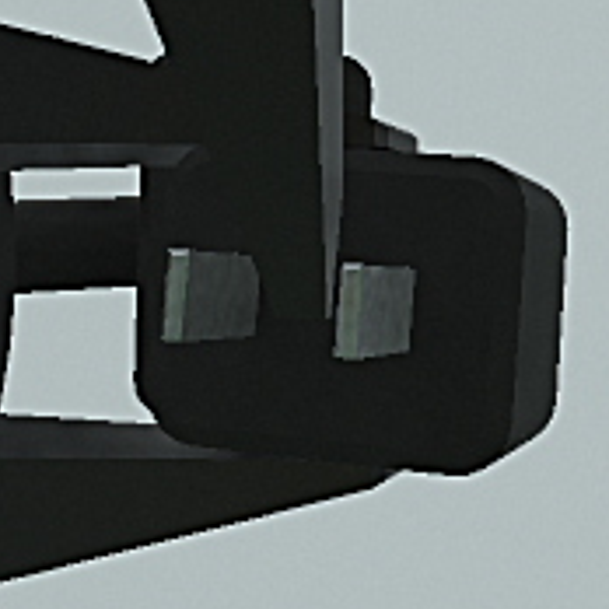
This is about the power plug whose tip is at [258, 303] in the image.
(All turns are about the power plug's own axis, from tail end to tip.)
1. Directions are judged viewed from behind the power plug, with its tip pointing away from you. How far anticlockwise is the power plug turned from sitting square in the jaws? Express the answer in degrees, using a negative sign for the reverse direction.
4

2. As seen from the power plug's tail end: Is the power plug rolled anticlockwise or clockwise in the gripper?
anticlockwise

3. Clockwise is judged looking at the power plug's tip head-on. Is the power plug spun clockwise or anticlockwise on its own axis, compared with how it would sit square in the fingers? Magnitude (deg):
clockwise, 4°
